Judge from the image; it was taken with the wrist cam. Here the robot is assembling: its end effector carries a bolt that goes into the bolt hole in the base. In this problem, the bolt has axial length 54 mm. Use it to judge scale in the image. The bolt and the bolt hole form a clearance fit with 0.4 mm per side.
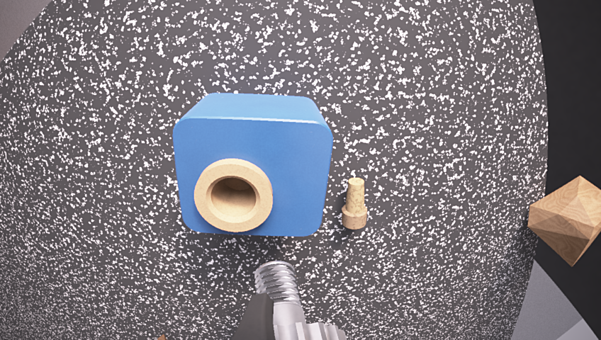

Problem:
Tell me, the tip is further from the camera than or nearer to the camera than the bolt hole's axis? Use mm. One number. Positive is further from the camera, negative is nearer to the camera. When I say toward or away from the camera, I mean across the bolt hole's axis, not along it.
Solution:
32.1

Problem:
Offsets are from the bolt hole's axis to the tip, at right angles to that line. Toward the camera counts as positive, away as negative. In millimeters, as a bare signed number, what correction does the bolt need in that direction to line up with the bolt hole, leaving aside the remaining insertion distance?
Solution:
32.1

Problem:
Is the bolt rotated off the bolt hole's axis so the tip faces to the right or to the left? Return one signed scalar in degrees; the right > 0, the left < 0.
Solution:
-7

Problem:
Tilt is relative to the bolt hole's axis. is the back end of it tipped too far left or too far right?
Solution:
right

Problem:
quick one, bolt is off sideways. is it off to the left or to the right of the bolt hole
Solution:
to the right

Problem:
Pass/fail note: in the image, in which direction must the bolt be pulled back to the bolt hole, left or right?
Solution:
Left

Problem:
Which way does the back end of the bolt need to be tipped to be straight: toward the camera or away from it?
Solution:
The back end needs to be tipped toward the camera.

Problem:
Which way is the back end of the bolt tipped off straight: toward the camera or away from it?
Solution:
The back end is tipped away from the camera.
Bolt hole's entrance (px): (232, 200)
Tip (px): (274, 272)
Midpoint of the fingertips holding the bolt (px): (289, 335)
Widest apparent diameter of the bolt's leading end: 38 px
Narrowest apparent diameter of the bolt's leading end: 21 px
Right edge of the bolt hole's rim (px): (255, 202)
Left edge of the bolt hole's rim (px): (210, 198)
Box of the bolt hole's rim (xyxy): [210, 179, 255, 219]
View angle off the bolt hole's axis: 33°
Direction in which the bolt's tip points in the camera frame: [-0.18, -0.57, 0.80]
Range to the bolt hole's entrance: 13.0 cm
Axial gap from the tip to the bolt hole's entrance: 10.8 mm
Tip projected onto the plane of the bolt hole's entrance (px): (274, 257)
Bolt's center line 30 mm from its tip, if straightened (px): (276, 323)
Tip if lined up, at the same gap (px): (229, 214)
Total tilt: 11°
